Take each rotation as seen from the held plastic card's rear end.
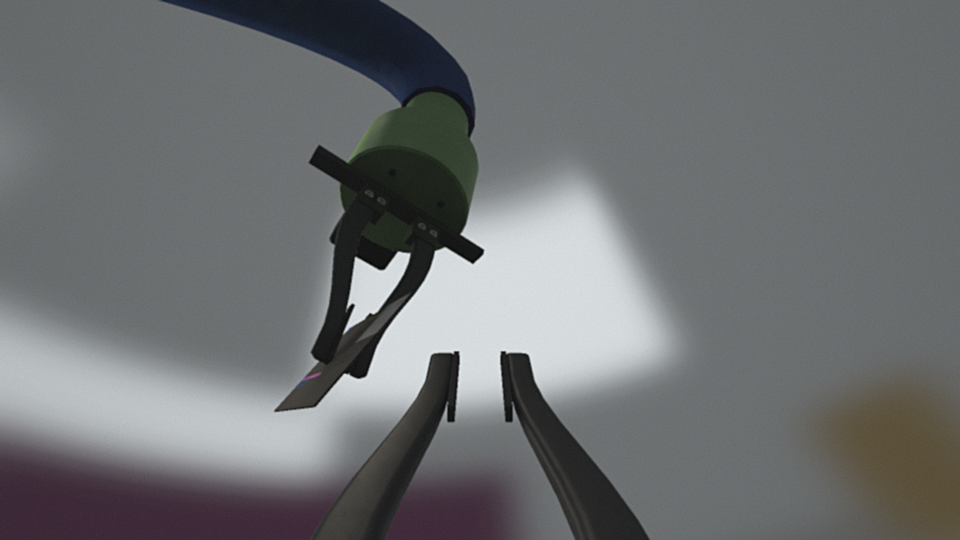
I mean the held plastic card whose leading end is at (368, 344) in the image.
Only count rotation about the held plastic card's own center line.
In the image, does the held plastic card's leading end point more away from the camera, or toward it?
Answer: Toward
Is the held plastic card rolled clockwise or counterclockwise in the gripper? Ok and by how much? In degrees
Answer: Counterclockwise, 16°
